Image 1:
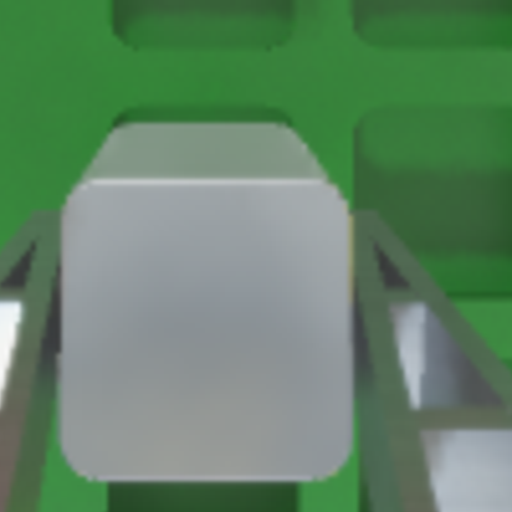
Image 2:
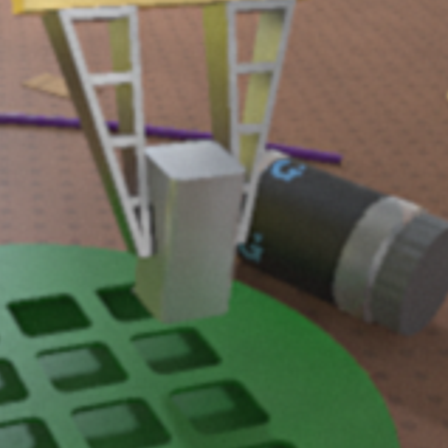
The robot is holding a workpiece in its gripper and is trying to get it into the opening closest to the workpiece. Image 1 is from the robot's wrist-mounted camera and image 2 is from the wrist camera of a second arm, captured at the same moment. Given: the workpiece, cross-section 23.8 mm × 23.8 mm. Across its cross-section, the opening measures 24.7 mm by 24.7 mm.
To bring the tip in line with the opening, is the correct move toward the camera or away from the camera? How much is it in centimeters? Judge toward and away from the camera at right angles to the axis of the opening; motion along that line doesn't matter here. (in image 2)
0.0 cm

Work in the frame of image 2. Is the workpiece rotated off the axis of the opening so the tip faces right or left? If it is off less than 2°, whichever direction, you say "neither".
neither
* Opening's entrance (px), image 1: (202, 201)
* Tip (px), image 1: (203, 226)
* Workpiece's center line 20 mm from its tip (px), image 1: (204, 261)
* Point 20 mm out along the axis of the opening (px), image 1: (202, 228)
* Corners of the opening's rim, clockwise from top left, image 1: (109, 106), (295, 106), (297, 298), (108, 298)
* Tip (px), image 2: (180, 300)
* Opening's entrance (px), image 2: (175, 349)
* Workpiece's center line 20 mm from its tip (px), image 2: (185, 243)
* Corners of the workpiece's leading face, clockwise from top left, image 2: (130, 287), (198, 277), (231, 313), (161, 325)
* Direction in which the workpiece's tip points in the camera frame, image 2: [-0.06, 0.81, 0.59]
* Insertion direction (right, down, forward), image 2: [-0.06, 0.81, 0.59]
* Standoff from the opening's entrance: 1.9 cm
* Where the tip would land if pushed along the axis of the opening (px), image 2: (175, 349)
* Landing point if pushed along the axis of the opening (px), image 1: (203, 202)

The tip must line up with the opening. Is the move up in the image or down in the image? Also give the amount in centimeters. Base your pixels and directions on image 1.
0.0 cm
